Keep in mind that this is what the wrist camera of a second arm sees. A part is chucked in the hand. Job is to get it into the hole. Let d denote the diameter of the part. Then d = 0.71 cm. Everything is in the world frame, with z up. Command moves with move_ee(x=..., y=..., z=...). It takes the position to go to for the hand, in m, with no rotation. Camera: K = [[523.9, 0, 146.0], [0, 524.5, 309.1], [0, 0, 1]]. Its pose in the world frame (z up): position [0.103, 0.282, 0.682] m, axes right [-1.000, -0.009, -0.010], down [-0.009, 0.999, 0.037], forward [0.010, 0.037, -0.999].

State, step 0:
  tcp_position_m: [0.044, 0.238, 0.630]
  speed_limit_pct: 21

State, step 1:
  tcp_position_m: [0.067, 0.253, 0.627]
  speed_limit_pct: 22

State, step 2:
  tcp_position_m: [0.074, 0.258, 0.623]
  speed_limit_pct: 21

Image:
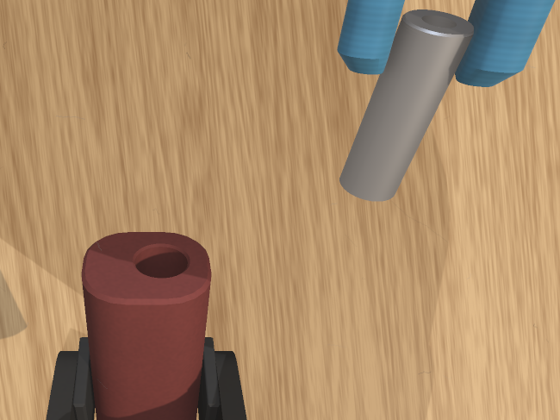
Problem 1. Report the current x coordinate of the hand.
0.074 m
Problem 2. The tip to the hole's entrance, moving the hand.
move_ee(x=0.100, y=0.266, z=0.599)
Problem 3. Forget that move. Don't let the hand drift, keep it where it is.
move_ee(x=0.074, y=0.258, z=0.623)
